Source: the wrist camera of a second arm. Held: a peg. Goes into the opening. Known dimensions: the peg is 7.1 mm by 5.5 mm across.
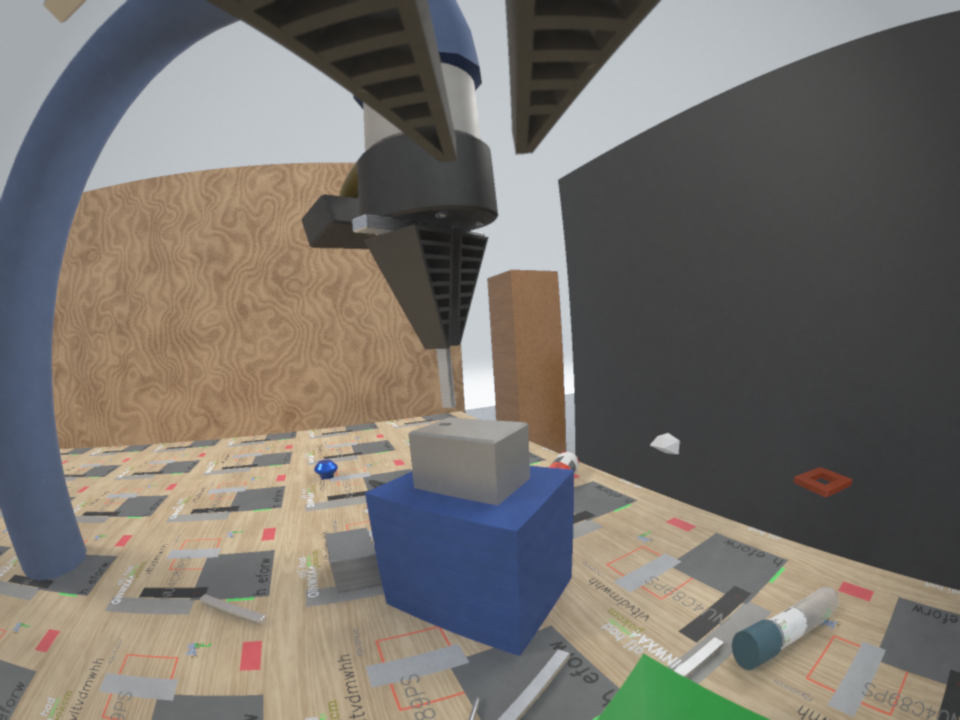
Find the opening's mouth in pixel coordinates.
[444, 424]

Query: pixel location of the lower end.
[449, 407]

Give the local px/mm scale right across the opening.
1.9

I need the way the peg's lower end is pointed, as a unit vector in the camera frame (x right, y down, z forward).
[0.09, 0.99, 0.11]

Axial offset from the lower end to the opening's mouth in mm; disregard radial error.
9.8 mm

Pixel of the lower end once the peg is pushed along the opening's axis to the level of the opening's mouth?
[450, 425]

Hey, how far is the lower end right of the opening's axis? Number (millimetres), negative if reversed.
3.2

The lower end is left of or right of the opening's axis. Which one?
Right

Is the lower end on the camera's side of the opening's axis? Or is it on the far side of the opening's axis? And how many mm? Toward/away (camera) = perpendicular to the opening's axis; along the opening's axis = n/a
Unclear from this view: somewhere between 9.0 mm to the camera's side and 1.0 mm to the far side. I'd look again from closer, or from another side.

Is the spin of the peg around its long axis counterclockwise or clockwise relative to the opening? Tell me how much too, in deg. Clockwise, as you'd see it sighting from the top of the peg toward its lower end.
Hard to tell from this view: probably between 16 deg clockwise and 19 deg counterclockwise. A closer look or another angle would help.

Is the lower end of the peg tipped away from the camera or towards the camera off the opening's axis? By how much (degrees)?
Away, 2 deg

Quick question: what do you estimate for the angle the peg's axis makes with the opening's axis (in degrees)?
3 deg
